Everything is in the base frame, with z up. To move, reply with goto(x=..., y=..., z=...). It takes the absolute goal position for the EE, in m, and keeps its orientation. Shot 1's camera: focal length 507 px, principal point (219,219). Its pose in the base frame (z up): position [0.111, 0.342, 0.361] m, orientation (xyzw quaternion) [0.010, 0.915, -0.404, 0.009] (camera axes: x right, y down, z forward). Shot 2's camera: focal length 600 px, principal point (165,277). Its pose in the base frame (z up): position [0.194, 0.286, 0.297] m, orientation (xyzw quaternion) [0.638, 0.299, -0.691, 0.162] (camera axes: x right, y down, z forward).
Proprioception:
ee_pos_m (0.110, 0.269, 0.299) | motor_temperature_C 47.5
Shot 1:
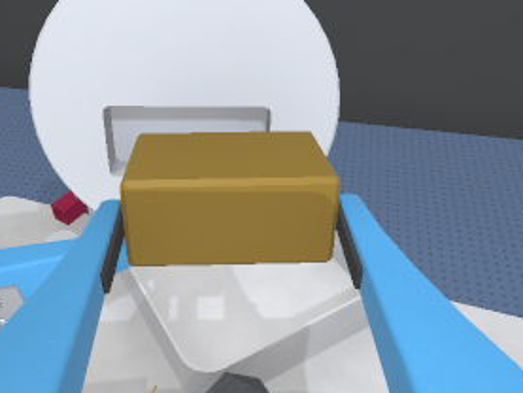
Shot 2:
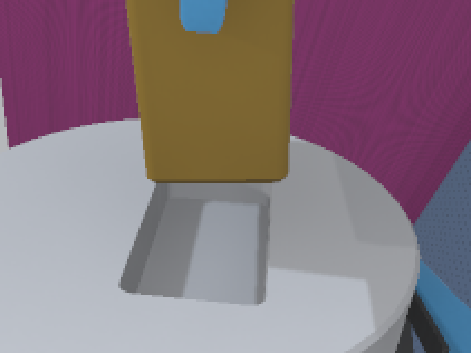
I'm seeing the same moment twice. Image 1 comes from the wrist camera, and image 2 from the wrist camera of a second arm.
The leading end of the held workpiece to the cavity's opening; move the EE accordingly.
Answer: goto(x=0.119, y=0.259, z=0.299)
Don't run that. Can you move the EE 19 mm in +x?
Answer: goto(x=0.129, y=0.269, z=0.299)
